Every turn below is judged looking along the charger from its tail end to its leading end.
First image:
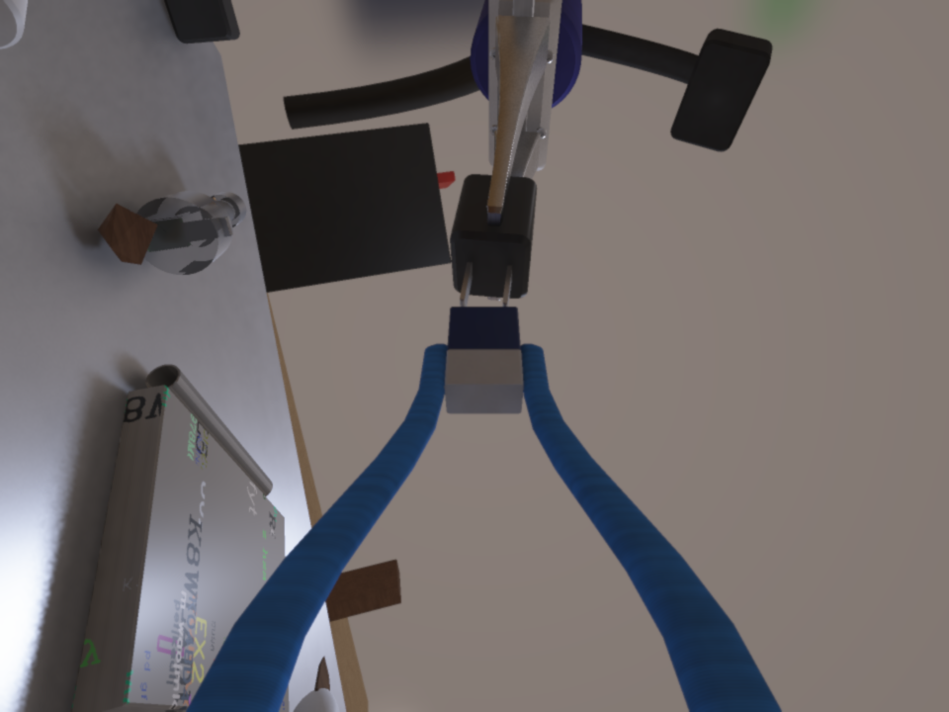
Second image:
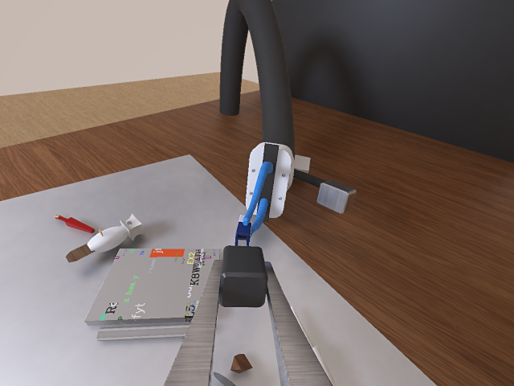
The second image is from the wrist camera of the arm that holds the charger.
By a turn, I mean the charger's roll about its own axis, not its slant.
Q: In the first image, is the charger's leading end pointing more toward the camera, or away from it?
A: Toward

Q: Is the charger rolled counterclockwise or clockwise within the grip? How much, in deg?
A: 0.0 deg
